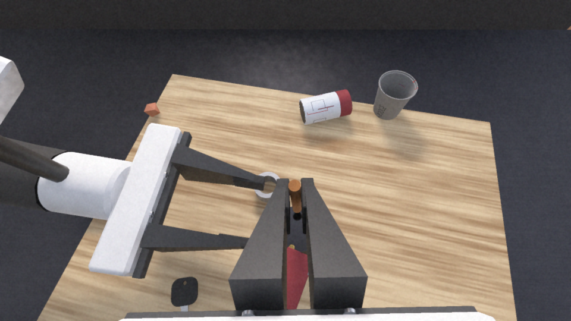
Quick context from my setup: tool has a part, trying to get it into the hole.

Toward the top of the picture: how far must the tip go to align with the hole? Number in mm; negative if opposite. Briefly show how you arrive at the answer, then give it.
Tip at (297, 208), hole at (297, 216)
Gap along the axis ≈ 56.3 mm
Pushed straight in, it lands at (297, 224)
Its miss has a component of 8.5 px toward the bottom of the picture
Scale that way ≈ 1.03 px/mm
Offset = 8.5 / 1.03 = 8.3 mm
Final answer: 8.3

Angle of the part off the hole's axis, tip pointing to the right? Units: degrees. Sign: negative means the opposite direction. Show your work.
Tip at (297, 208)
50 mm back along its center line: (294, 188)
If it were straight, that would be at (296, 184)
The difference has a component of 2.0 px to the left
At about 1.7 px/mm, that's 2.0 / 1.7 = 1.2 mm
Its tail end leans asin(1.2 / 50) = 1° that way, so its tip points to the right
Final answer: 1

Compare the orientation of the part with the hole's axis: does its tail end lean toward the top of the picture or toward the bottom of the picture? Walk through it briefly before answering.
Tip at (297, 208)
50 mm back along its center line: (294, 188)
If it were straight, that would be at (296, 184)
The difference has a component of 3.7 px toward the bottom of the picture
At about 1.59 px/mm, that's 3.7 / 1.59 = 2.3 mm
Its tail end leans asin(2.3 / 50) = 3° that way, so its tip points toward the top of the picture
Final answer: down
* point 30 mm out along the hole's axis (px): (297, 207)
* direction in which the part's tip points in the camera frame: [0.05, 0.39, 0.92]
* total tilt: 3°
